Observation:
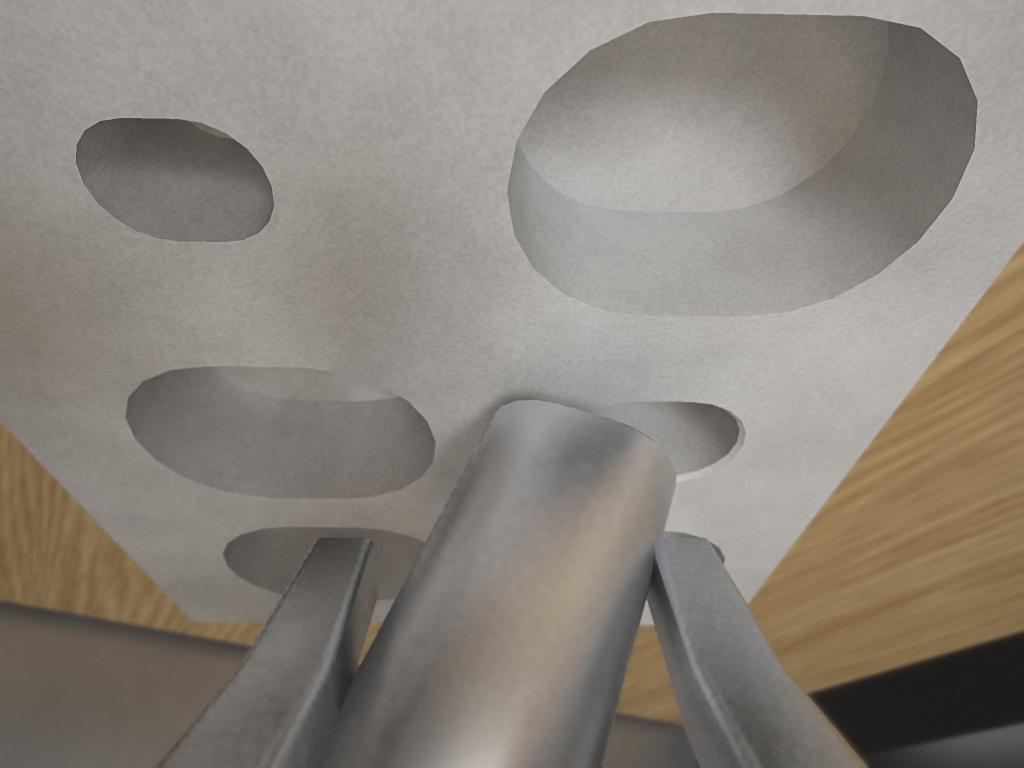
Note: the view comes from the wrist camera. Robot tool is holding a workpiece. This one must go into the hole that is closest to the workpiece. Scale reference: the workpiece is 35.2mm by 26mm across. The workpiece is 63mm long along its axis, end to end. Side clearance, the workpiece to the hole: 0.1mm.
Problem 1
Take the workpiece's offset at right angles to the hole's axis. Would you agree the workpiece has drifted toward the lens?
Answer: Yes
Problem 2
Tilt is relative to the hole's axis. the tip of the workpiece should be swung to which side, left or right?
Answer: left
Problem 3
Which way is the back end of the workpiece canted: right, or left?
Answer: It's canted left.
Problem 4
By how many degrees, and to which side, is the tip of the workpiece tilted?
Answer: 21° to the right
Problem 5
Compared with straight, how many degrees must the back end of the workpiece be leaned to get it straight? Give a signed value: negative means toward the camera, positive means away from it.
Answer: +5°
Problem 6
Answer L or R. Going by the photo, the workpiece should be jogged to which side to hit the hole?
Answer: R
